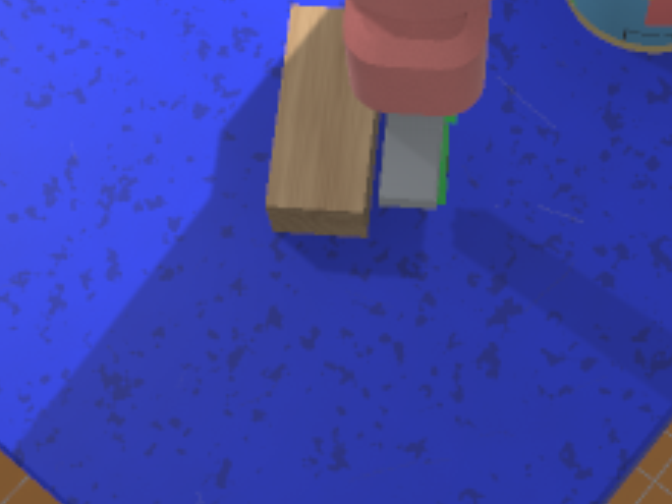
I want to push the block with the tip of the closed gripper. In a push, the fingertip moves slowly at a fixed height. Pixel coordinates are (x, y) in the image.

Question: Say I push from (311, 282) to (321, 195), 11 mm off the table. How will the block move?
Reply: It slides along with almost no turn.
